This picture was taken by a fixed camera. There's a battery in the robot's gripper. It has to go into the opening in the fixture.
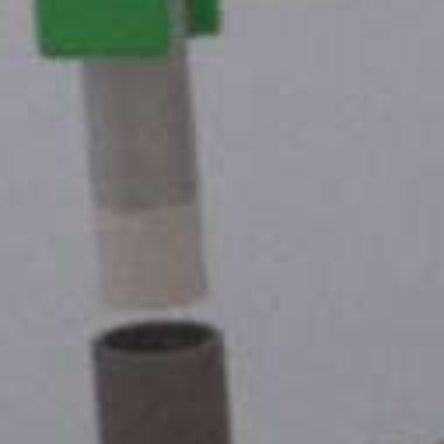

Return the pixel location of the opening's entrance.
(156, 337)
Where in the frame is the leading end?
(154, 298)
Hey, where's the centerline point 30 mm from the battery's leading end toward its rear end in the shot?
(139, 123)
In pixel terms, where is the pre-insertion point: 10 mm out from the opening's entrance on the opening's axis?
(152, 279)
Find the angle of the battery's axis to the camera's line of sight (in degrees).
75°
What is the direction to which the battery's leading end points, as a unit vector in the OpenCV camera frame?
[0.09, 1.00, 0.04]
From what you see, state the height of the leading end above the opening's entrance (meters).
0.007 m
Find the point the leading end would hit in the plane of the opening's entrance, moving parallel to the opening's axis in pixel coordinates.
(157, 337)
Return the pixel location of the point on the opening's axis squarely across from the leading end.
(153, 298)
